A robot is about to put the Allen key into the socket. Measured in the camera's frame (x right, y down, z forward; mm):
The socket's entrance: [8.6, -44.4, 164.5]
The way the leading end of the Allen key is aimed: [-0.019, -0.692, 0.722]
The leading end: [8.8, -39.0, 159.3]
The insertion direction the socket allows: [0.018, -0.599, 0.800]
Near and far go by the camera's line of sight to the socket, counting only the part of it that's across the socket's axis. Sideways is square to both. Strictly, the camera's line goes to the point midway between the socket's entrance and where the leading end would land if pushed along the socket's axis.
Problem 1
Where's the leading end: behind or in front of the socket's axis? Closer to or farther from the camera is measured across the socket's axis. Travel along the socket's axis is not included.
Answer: Behind

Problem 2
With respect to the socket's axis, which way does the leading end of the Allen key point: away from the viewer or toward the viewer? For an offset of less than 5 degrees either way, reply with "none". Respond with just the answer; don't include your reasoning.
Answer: Toward

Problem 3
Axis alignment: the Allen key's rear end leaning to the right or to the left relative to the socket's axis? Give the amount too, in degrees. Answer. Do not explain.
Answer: Right, 1 degree
